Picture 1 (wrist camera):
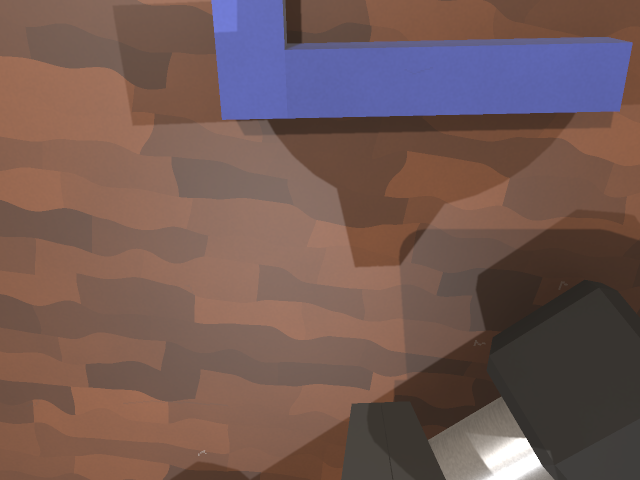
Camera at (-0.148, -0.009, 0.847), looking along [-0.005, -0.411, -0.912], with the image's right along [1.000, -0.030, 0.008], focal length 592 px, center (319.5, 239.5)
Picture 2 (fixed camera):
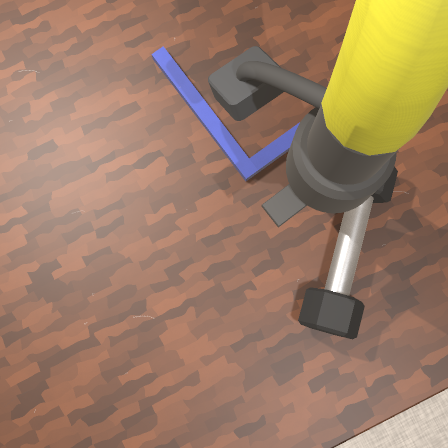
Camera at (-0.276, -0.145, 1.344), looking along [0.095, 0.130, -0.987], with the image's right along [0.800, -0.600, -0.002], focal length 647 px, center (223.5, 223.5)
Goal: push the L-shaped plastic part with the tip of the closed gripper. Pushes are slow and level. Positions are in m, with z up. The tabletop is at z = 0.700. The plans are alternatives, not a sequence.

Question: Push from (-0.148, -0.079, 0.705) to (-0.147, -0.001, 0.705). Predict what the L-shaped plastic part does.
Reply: It slides along with almost no turn.

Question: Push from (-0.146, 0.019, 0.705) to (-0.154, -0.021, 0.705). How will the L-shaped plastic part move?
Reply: It slides along with almost no turn.

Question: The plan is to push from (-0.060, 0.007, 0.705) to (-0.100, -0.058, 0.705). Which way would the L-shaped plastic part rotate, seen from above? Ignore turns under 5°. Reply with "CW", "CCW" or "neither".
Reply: CW

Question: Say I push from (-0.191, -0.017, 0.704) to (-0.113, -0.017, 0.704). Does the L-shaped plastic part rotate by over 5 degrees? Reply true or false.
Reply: true

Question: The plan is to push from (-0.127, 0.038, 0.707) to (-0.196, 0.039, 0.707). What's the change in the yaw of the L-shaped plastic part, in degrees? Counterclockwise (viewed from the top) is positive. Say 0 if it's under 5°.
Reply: 20

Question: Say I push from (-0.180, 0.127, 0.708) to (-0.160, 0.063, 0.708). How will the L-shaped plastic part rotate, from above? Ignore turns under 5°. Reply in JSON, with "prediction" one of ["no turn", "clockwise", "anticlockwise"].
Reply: {"prediction": "clockwise"}

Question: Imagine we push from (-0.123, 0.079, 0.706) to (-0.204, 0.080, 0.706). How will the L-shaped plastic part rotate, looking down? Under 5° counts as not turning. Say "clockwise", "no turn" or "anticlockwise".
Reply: anticlockwise
